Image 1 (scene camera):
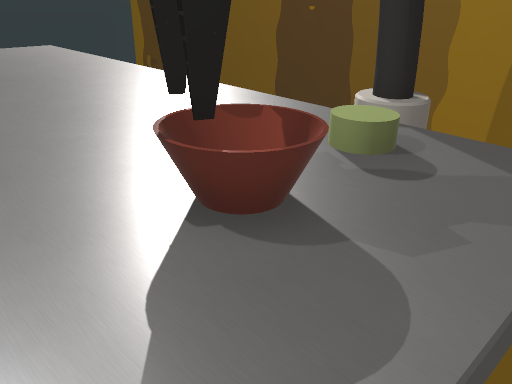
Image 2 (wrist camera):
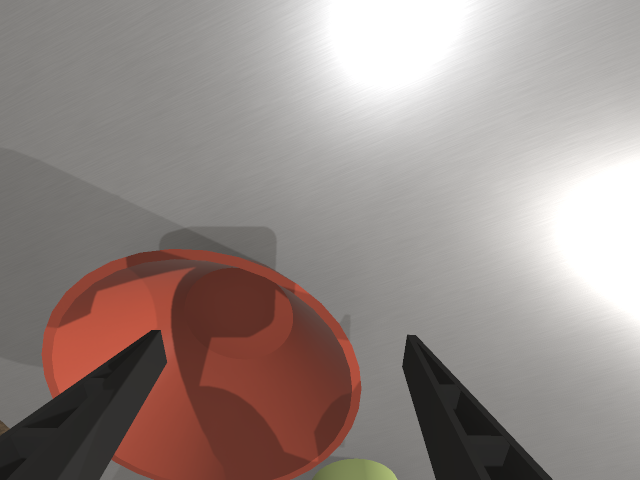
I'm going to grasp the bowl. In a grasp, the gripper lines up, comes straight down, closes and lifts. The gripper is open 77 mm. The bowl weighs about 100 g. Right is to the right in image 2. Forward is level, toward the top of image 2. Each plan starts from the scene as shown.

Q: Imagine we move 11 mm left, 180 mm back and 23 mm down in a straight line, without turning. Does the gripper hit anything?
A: Yes.

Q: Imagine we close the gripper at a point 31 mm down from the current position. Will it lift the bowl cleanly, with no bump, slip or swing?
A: No

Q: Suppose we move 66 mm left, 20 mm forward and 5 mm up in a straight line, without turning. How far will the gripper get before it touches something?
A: All the way

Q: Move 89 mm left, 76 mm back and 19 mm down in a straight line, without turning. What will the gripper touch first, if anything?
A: The bowl

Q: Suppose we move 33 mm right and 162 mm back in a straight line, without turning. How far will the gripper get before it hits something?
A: All the way

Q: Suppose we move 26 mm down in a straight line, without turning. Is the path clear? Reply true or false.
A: true
